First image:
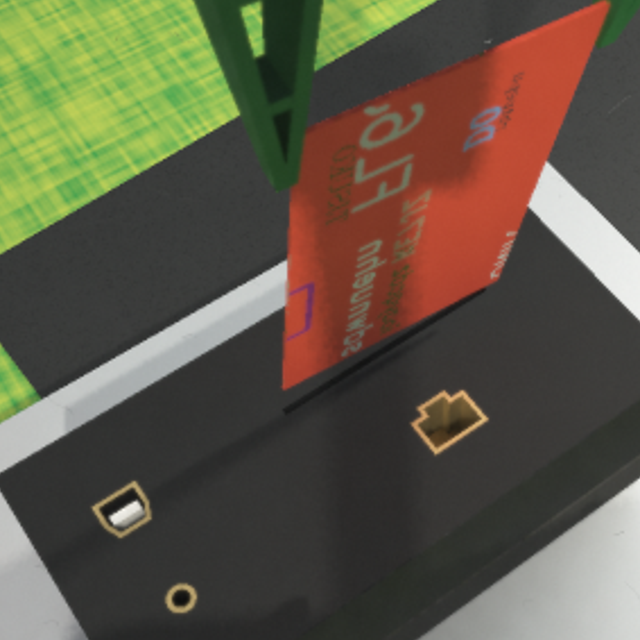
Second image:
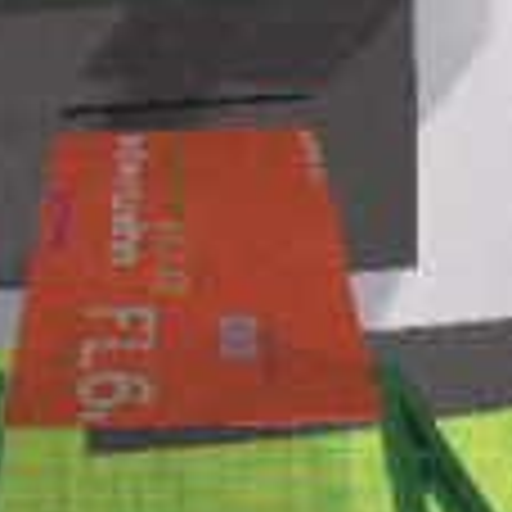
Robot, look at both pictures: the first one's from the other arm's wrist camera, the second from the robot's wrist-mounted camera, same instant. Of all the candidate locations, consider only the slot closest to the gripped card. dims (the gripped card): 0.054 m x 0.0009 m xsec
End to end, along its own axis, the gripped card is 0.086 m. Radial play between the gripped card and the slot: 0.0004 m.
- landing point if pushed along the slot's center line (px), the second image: (185,116)
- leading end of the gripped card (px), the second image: (183,132)
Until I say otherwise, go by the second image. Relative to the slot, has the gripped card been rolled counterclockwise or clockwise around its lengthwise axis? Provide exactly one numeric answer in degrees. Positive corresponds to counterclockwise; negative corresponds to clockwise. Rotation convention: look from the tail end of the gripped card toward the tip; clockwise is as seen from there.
-3
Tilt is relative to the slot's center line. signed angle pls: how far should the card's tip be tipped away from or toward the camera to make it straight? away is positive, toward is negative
+8°
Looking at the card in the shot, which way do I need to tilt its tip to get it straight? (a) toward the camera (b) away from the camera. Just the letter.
b
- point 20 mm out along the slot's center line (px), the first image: (385,297)
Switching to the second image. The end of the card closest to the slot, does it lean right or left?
It leans left.
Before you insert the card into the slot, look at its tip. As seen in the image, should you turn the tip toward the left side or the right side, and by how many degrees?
The right side, 5 degrees
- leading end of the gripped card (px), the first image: (393,331)
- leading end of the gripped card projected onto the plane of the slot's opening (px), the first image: (394,356)
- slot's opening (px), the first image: (387,347)
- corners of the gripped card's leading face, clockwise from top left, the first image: (287,383), (490,279), (492,282), (290,387)
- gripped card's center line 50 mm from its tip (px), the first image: (426,203)
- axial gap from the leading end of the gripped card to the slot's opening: 10.3 mm
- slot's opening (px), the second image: (184,104)
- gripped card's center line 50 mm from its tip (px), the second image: (187,276)
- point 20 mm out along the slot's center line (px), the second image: (180,136)
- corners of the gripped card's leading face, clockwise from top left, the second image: (60,134), (306,126), (305,130), (60,137)
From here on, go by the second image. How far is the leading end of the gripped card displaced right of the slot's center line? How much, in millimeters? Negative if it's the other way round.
0.6
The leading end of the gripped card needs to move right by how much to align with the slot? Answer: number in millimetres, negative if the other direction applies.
-0.6
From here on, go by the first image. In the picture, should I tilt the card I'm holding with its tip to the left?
No
